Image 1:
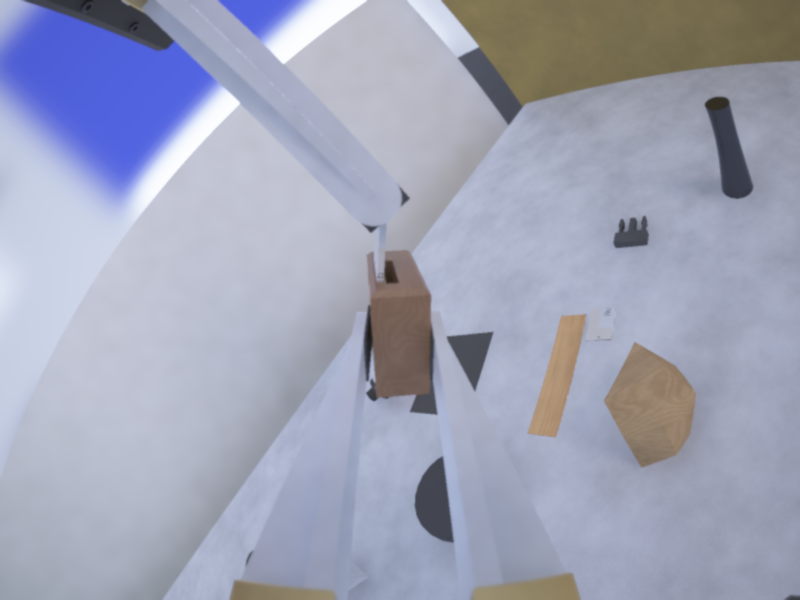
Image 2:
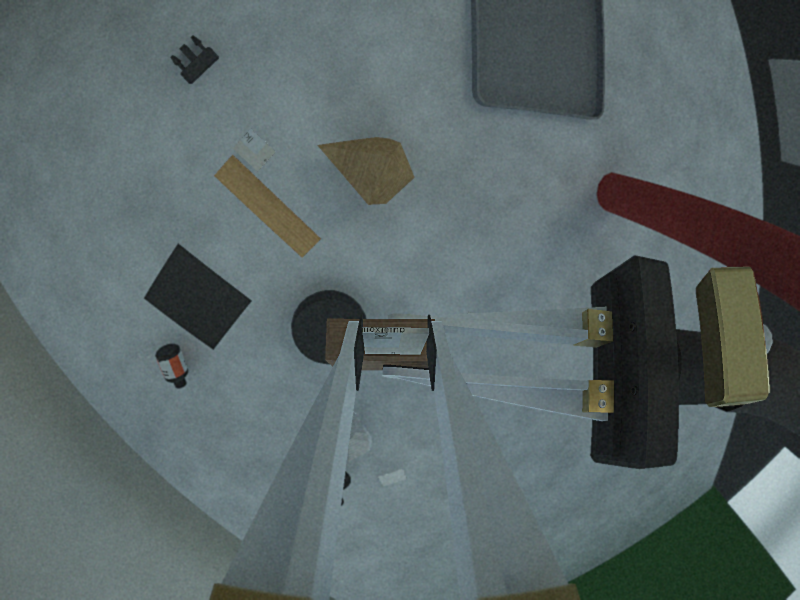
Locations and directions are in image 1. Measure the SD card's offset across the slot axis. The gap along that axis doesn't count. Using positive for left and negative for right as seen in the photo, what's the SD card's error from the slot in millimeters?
+4.0 mm

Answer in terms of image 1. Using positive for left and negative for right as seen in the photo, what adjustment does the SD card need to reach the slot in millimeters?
-4.0 mm

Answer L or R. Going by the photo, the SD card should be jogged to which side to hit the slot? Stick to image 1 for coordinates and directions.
R

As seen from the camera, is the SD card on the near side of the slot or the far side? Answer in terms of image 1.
near

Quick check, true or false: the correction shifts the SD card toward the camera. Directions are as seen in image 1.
False

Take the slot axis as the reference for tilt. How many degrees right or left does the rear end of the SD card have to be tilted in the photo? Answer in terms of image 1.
5° left.

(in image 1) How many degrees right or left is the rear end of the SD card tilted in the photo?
5° right.

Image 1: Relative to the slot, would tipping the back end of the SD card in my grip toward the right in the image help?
No
